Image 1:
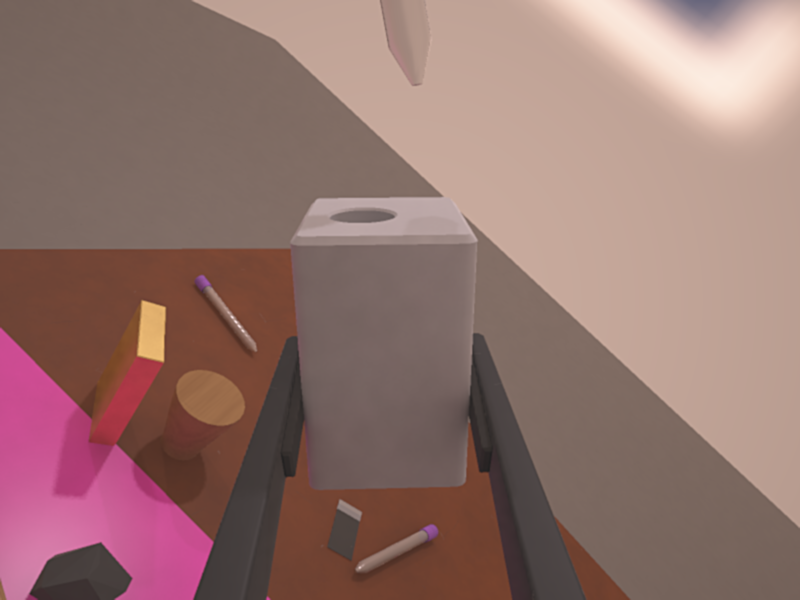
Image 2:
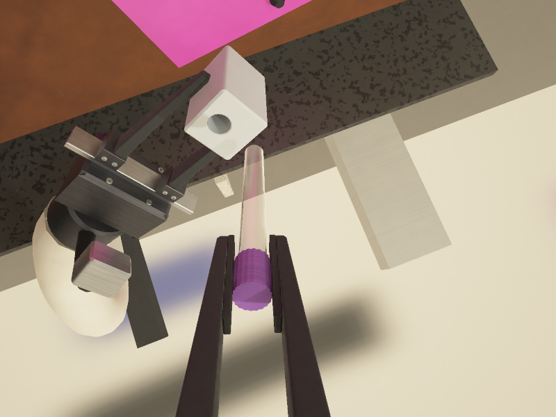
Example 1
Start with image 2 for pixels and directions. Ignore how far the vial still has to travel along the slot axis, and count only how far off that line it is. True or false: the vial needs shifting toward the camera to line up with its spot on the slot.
False

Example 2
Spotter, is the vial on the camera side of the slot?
Yes

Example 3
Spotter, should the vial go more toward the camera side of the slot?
No

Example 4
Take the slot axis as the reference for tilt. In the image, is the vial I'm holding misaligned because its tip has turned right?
Yes

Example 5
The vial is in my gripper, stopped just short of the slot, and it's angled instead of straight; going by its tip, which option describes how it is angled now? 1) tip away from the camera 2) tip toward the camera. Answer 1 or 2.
1

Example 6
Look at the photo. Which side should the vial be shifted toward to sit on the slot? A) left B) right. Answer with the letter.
A

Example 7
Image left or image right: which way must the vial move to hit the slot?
Image left
